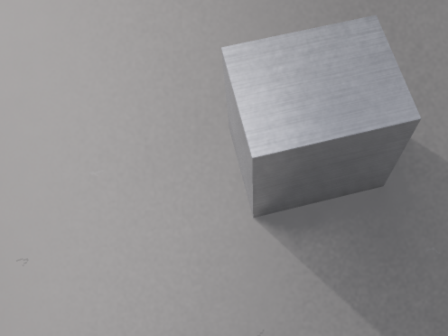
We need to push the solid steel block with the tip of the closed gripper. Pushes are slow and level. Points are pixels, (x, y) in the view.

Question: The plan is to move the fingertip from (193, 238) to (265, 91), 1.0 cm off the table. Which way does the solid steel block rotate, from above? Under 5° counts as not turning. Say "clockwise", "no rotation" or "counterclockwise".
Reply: clockwise
